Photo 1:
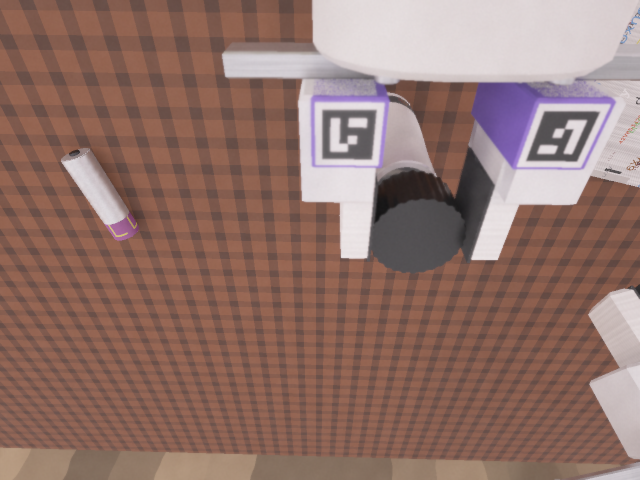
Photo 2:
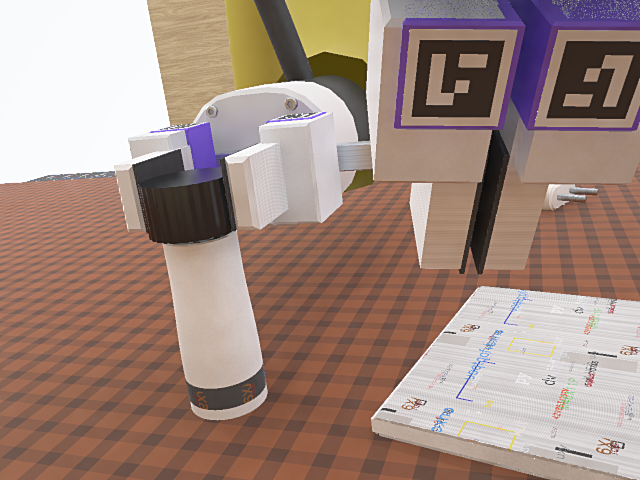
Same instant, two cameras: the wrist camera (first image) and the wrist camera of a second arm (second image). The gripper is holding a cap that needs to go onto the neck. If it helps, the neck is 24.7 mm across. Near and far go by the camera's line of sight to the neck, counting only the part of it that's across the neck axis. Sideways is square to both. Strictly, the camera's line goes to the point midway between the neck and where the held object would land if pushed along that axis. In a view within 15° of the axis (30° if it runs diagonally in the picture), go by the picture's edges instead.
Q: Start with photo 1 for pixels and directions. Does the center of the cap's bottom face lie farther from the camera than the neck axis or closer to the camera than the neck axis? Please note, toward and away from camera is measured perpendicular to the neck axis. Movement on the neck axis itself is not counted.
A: farther
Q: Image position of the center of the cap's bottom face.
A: (408, 208)
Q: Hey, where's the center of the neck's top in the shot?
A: (403, 192)
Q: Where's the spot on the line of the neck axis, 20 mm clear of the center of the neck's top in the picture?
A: (412, 227)
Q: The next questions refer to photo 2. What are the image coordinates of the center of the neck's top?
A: (199, 233)
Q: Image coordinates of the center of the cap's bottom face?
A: (196, 229)
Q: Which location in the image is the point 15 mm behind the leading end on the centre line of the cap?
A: (188, 183)
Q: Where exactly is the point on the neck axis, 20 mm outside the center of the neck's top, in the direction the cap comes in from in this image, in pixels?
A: (188, 174)
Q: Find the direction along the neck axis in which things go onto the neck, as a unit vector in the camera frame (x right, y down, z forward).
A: [0.12, 0.95, 0.29]
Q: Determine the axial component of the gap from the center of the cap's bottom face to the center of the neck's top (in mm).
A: 2.8 mm
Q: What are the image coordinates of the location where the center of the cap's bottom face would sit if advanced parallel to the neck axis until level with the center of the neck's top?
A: (198, 237)
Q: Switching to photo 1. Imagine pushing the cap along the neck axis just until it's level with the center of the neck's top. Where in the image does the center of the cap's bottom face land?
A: (407, 204)
